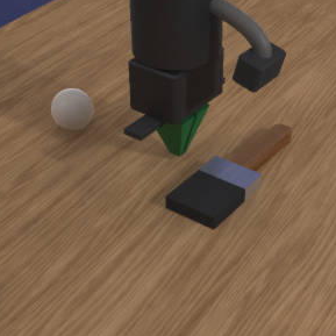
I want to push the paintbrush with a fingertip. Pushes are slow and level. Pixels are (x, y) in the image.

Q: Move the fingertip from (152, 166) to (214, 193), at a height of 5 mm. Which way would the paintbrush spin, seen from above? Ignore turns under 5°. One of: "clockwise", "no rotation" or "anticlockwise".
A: anticlockwise
